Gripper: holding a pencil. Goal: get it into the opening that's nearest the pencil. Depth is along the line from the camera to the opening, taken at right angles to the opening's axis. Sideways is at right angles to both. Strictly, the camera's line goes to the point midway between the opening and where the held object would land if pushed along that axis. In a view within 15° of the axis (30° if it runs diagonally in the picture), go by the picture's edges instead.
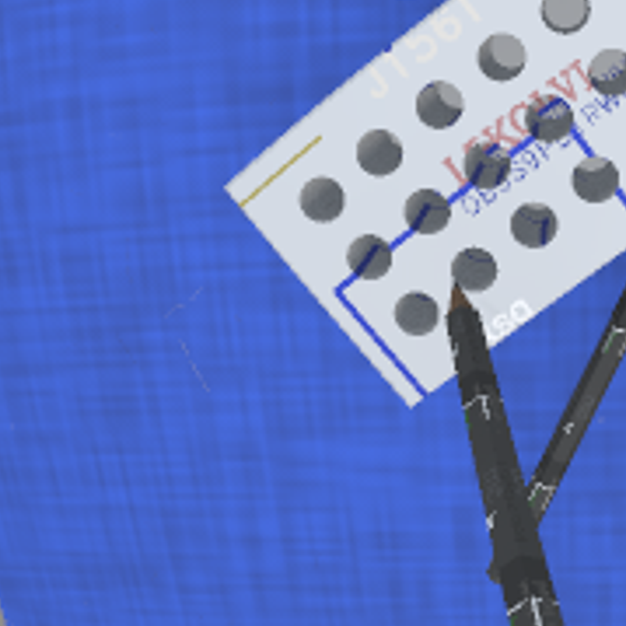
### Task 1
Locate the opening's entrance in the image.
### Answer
[474, 270]

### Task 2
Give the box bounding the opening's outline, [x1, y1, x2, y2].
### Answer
[450, 247, 497, 292]

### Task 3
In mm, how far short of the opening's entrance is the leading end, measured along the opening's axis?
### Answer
Can't tell exactly from this far: roughly 0 to 11 mm. A closer look would help.

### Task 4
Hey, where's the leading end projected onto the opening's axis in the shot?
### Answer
[472, 276]

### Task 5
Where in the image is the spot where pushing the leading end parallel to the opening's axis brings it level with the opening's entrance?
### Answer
[456, 277]

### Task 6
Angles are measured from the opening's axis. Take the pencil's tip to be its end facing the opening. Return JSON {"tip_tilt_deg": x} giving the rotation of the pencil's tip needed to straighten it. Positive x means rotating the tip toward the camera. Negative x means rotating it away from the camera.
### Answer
{"tip_tilt_deg": -6}

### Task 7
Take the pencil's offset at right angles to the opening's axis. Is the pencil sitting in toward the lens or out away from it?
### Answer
out

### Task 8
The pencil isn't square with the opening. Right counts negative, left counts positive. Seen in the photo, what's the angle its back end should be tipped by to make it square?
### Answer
14°

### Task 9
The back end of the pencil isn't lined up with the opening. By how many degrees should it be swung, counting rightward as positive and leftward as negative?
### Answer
-14°

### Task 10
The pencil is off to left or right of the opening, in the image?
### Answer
Left
